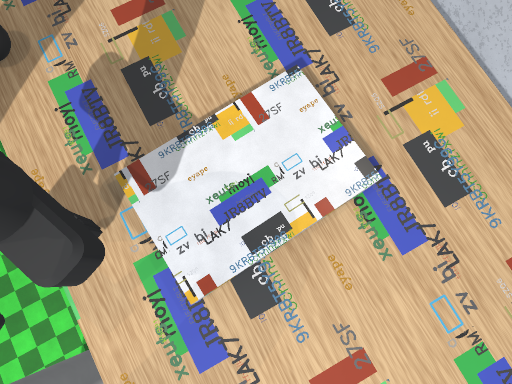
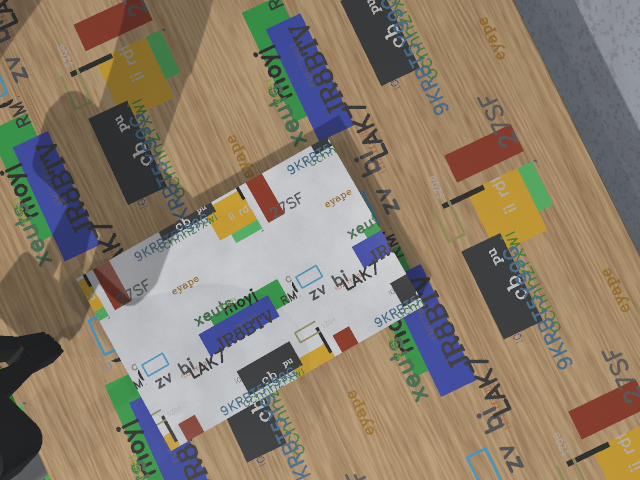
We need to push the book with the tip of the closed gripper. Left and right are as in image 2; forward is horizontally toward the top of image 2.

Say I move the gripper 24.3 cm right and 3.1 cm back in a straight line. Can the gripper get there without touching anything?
No.
